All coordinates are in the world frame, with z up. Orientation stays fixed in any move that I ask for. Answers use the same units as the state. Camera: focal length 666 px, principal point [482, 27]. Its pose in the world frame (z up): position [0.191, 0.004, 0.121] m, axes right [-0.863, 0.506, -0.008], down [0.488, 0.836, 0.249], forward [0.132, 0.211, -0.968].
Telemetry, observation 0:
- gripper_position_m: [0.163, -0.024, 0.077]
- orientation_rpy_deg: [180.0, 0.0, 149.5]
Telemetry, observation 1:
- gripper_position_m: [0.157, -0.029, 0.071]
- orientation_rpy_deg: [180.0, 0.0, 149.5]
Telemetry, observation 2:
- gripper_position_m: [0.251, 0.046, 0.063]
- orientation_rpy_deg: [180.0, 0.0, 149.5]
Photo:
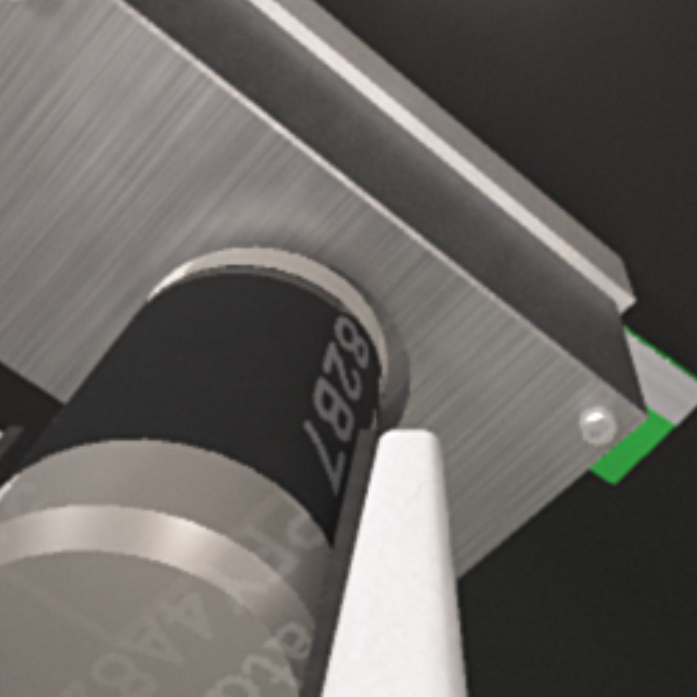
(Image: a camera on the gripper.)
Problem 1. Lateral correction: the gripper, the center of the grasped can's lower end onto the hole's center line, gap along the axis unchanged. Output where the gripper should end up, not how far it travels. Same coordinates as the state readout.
[0.253, 0.050, 0.063]
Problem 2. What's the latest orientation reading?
[180.0, 0.0, 149.5]
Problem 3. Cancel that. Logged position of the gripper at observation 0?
[0.163, -0.024, 0.077]
